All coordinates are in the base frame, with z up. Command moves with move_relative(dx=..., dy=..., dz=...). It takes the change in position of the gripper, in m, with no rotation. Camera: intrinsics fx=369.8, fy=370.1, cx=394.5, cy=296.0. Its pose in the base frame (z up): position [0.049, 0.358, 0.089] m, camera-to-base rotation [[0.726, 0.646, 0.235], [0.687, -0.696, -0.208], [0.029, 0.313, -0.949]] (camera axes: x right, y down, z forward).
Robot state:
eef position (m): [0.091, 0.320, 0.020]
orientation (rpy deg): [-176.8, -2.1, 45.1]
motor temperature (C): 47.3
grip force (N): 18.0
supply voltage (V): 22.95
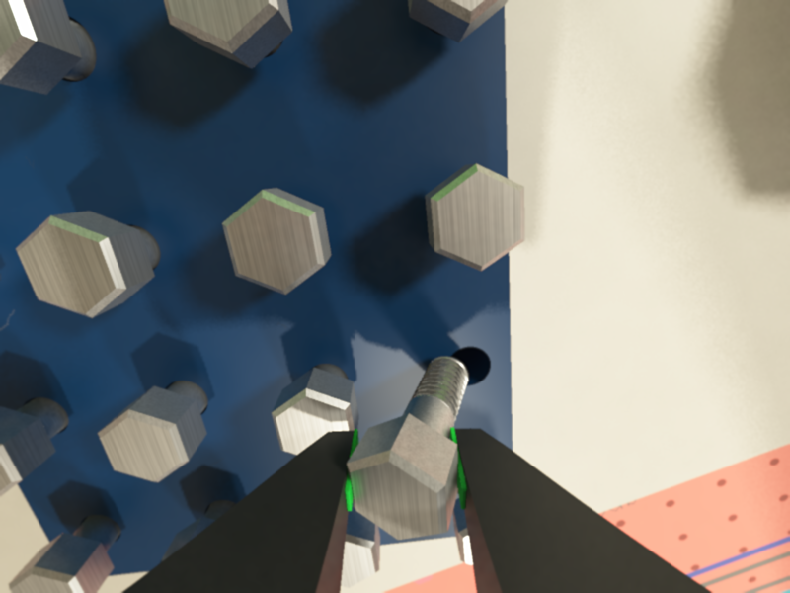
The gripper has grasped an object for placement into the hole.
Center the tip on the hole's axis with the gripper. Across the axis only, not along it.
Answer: move_relative(dx=0.005, dy=0.005, dz=0.000)
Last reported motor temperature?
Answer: 47.3 C
